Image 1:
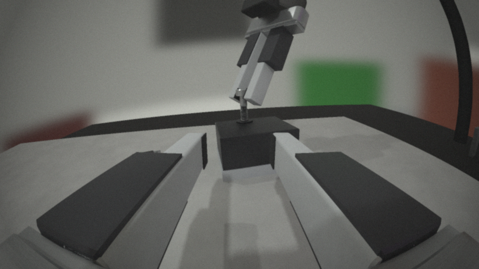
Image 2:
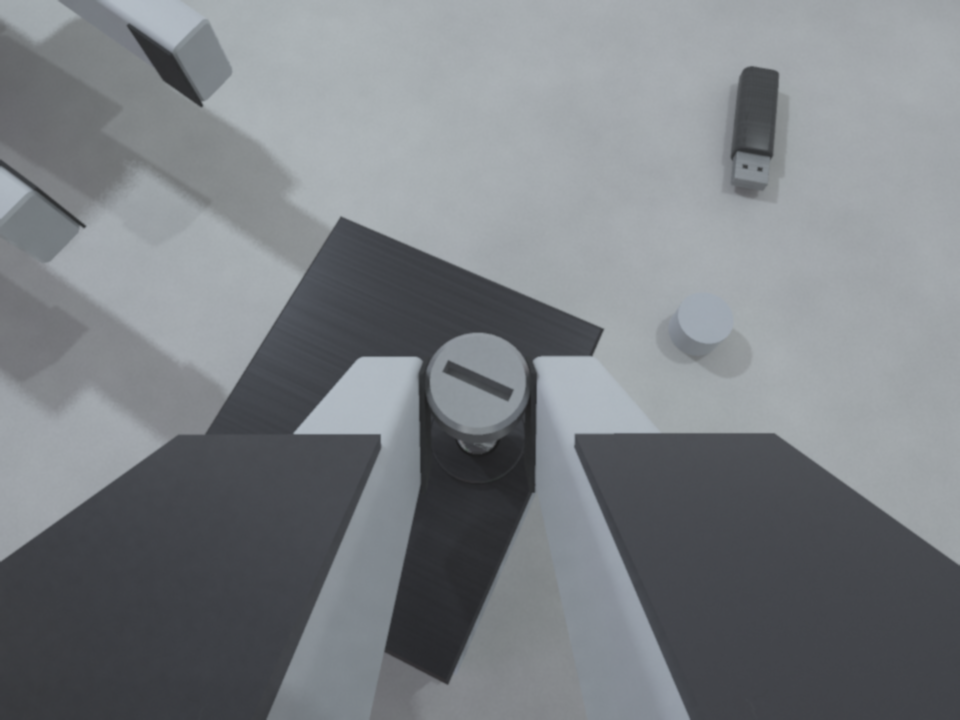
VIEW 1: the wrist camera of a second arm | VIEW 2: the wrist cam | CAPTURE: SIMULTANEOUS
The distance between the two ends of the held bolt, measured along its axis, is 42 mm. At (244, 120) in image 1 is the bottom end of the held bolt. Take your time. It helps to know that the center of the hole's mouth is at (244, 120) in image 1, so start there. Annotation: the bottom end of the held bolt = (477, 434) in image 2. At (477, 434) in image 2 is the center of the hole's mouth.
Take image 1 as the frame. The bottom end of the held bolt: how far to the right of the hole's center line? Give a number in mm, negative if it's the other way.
0
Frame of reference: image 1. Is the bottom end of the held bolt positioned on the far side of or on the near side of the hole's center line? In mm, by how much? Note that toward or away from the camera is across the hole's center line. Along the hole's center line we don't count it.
0 mm
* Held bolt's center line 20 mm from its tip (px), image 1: (243, 105)
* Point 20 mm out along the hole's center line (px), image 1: (243, 105)
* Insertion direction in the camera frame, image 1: [0.06, 0.96, 0.28]
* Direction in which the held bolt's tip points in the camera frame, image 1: [0.06, 0.96, 0.28]
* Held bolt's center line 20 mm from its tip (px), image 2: (477, 412)
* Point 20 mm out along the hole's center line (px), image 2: (477, 413)
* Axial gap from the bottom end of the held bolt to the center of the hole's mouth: 0 mm
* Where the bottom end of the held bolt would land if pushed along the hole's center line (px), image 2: (477, 434)
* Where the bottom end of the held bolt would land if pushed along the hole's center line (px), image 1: (244, 120)
